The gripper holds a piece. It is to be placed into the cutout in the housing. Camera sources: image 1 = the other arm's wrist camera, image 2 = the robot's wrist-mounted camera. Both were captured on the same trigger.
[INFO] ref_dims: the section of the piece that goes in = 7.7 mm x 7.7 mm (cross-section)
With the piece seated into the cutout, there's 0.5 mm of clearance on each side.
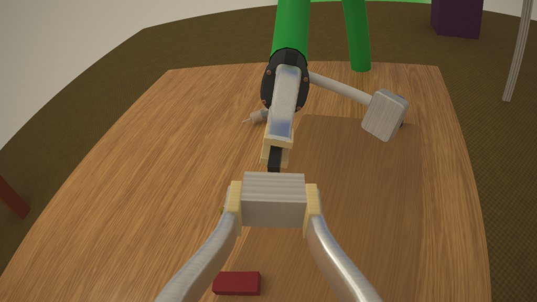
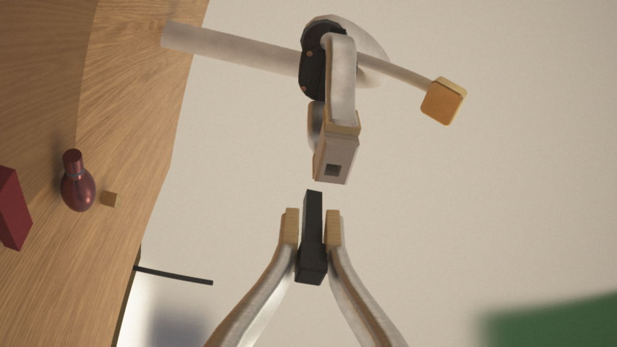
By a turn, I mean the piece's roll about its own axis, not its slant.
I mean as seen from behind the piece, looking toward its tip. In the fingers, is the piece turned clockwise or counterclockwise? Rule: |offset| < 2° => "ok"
clockwise
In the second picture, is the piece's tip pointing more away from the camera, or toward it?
away
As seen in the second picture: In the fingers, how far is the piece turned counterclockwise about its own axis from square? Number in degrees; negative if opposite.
-11.6
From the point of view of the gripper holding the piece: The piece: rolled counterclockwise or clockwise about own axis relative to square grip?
clockwise
